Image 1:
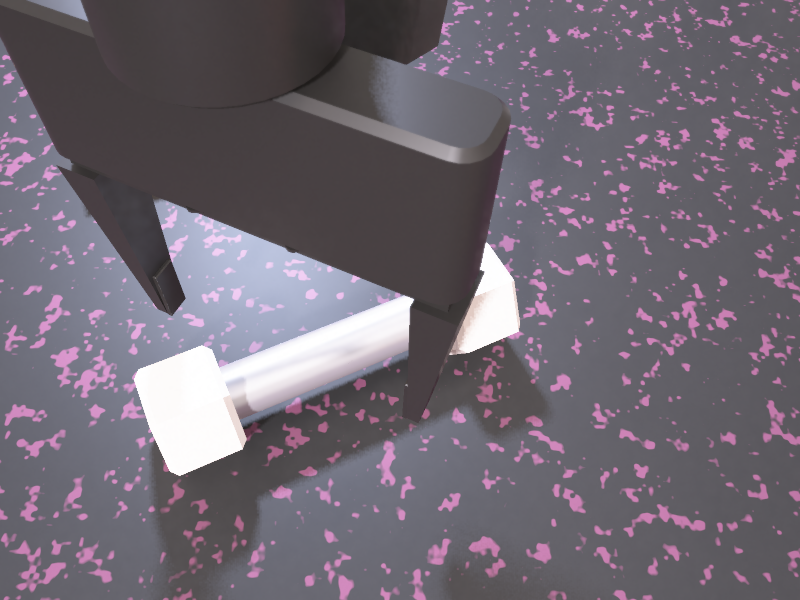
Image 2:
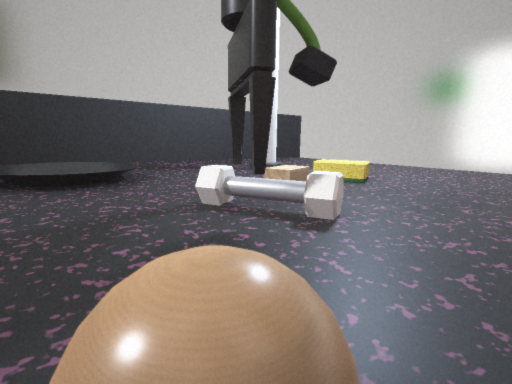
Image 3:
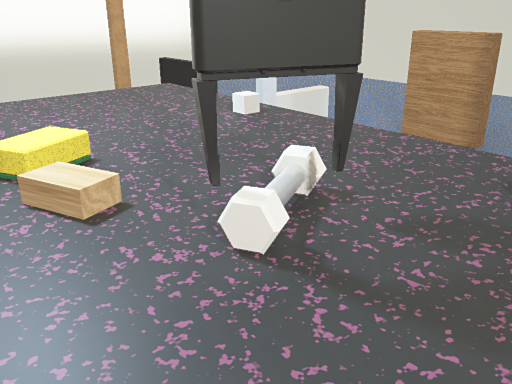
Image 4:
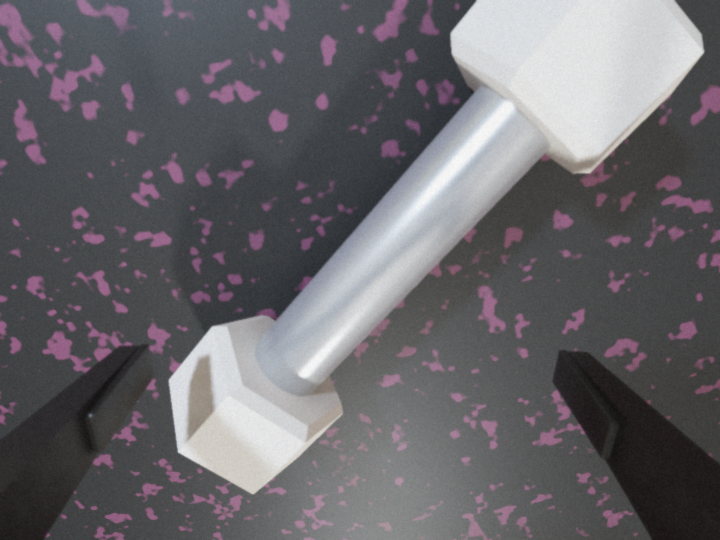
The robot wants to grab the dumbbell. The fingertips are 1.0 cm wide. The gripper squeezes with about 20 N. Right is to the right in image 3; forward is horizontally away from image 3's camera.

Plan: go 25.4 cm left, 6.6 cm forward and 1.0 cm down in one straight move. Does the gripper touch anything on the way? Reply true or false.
false
